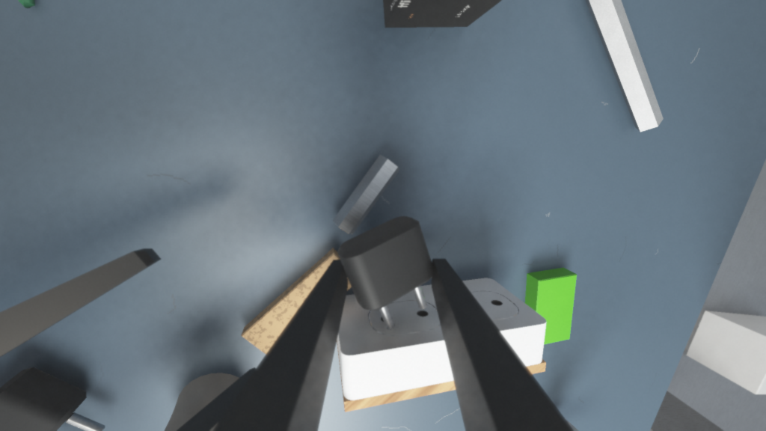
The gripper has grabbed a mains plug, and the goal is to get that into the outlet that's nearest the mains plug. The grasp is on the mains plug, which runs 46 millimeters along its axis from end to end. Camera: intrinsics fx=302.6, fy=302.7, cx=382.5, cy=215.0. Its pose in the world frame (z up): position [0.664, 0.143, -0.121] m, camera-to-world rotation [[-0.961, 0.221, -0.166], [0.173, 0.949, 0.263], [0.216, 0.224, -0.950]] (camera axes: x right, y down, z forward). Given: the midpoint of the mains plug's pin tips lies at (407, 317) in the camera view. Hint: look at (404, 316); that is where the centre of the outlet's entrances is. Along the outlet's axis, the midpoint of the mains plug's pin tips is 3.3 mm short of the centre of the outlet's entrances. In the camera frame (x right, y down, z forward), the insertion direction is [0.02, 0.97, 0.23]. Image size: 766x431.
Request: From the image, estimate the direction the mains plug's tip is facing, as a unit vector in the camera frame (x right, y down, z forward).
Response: [0.32, 0.91, 0.27]
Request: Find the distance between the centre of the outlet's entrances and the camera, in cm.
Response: 16.2 cm
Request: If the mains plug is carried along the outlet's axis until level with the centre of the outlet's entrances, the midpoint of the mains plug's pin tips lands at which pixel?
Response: (407, 323)
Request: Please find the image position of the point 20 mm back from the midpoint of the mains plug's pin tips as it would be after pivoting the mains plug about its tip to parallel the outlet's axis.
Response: (407, 278)
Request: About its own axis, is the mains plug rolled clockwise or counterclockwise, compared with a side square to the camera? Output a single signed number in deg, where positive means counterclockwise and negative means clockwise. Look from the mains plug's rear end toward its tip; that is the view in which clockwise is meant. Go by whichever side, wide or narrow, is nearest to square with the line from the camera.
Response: 18.2
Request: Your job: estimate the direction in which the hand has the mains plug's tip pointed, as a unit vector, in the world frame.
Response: [-0.15, 0.99, 0.02]
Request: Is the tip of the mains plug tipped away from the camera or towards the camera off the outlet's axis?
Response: away
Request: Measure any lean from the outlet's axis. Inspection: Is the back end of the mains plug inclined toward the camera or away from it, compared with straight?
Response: The back end is inclined 4.2° toward the camera.
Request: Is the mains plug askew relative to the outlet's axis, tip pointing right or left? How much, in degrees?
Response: 17.0° right
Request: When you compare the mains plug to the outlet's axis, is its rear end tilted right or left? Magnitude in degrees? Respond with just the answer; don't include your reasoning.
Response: 17.0° left
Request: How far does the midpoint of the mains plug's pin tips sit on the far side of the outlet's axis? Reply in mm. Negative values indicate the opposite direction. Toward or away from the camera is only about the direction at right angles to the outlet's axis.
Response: -6.1
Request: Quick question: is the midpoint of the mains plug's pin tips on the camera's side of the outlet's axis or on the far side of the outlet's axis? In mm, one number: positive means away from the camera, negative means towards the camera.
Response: -6.1
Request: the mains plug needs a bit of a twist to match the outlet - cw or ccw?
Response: cw
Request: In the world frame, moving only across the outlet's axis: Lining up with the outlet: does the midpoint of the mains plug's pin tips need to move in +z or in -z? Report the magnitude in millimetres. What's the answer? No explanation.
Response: 6.3 mm -z
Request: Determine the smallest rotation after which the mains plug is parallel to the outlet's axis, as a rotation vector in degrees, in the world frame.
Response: [-1, 0, -17]
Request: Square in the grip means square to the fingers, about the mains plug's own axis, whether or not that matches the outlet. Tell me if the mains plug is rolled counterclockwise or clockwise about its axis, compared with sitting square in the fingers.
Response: counterclockwise
